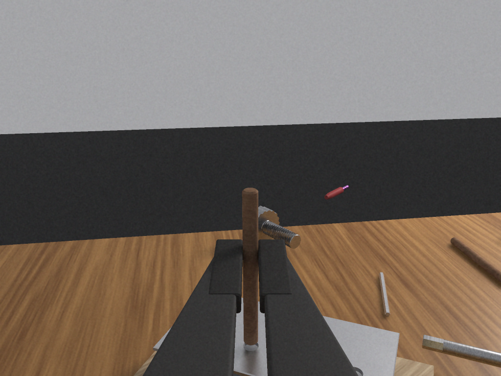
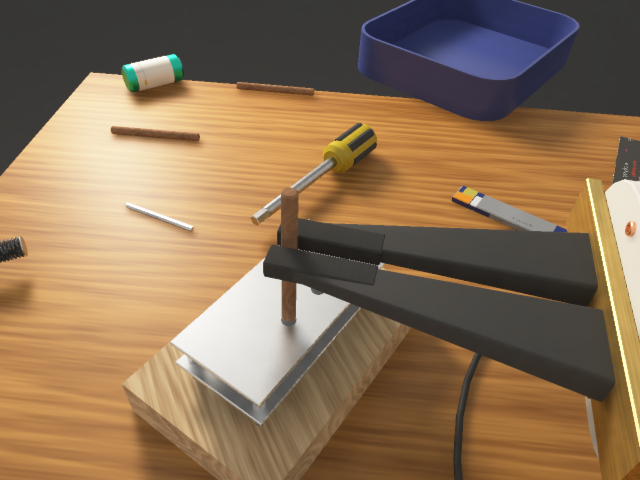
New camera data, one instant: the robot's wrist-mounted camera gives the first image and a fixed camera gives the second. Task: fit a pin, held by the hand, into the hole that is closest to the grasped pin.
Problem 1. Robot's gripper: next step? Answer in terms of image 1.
It's lined up and straight, so guide it straight in.
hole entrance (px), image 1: (250, 345)
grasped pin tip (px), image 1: (250, 341)
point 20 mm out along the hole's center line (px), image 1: (250, 303)
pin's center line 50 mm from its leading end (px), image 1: (250, 230)
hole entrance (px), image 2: (288, 319)
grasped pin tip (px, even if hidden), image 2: (288, 316)
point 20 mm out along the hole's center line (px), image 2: (288, 287)
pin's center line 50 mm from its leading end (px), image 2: (289, 227)
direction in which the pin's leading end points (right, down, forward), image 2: [-0.05, 0.72, 0.69]
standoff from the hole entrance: 0.002 m
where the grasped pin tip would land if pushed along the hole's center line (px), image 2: (288, 319)
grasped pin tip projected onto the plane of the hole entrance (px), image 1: (250, 345)
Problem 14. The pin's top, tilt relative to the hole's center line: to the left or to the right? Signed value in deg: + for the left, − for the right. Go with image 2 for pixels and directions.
0
